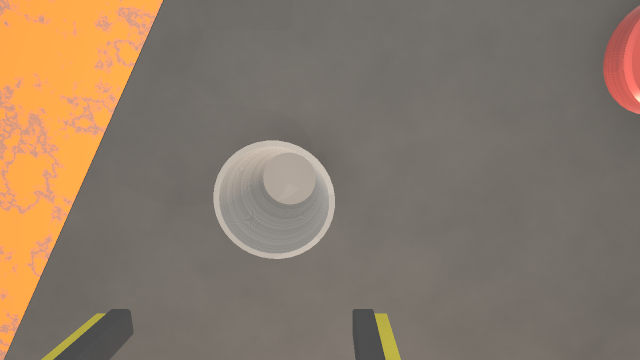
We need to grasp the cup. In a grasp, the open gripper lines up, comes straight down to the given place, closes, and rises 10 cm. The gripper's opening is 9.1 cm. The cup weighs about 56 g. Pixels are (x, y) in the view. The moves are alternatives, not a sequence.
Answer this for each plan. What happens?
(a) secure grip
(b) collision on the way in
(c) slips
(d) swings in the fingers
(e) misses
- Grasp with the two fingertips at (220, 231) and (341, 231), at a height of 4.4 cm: c
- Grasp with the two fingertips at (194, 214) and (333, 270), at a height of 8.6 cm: e
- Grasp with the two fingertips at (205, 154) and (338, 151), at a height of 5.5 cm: c
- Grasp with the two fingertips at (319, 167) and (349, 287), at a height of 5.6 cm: b
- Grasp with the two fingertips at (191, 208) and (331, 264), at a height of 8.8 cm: e
